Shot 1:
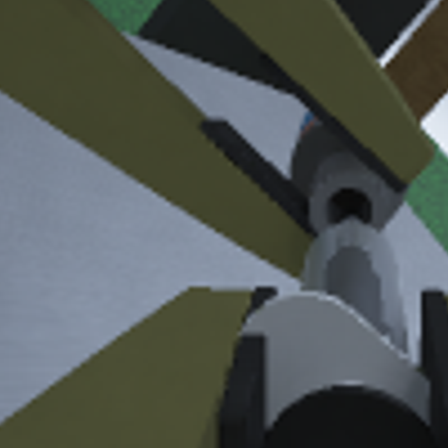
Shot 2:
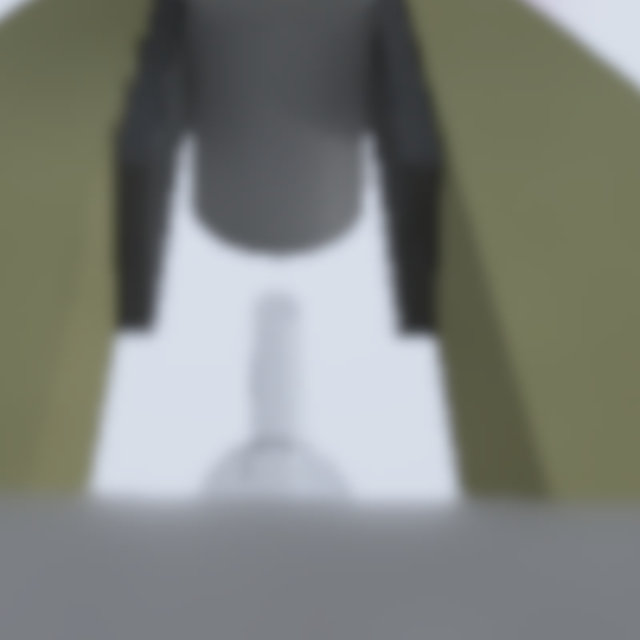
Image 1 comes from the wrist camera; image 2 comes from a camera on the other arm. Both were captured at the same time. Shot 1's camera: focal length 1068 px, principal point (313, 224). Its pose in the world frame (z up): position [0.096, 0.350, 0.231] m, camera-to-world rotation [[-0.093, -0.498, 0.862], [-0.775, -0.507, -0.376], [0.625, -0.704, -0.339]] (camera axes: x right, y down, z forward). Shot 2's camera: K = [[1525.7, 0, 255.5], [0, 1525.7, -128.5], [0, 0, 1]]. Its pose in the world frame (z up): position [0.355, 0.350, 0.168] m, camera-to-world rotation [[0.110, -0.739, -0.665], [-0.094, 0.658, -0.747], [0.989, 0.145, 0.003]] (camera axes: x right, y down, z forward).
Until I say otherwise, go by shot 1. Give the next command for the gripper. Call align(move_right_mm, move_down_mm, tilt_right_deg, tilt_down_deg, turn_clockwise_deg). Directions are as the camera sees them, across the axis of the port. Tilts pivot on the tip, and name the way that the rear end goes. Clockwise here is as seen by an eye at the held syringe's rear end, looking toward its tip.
align(-0.5, -0.3, 0, 0, 0)
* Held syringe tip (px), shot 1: (351, 229)
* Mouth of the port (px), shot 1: (348, 211)
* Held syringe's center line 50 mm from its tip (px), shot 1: (350, 337)
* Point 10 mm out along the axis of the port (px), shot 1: (348, 225)
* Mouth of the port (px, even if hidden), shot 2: (277, 202)
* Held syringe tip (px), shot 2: (277, 307)
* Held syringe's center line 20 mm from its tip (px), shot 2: (275, 483)
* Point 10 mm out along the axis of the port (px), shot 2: (276, 301)
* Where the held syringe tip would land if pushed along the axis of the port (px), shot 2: (278, 198)
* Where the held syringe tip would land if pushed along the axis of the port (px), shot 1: (351, 213)
